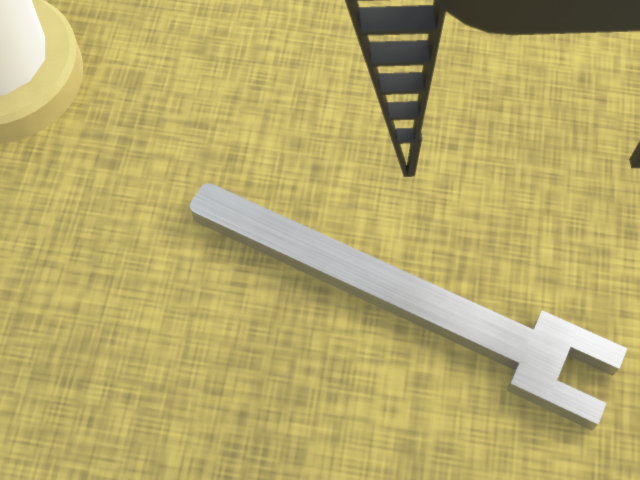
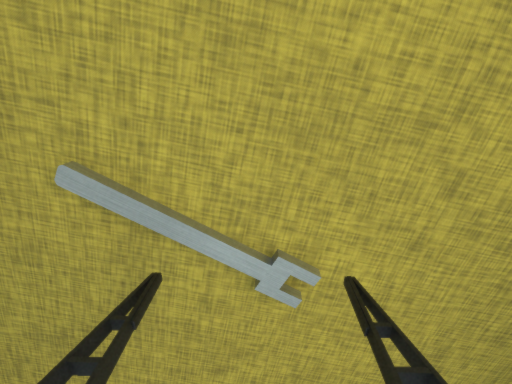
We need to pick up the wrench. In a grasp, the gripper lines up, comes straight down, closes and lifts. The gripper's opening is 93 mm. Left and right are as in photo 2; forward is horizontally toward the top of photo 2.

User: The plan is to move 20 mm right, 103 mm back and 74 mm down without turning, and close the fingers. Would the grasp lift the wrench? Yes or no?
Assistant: No

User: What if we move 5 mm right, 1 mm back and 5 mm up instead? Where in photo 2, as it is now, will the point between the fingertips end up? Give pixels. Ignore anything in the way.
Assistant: (261, 286)

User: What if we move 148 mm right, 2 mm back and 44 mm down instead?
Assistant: (480, 239)
